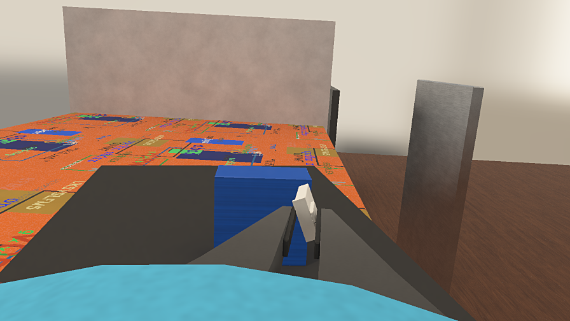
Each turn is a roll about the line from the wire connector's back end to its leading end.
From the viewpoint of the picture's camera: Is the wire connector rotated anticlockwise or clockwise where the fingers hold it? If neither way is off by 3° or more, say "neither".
Anticlockwise
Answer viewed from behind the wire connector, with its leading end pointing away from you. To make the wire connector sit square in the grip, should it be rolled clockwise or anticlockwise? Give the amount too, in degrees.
Clockwise, 21°
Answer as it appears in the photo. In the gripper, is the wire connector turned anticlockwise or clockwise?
Anticlockwise
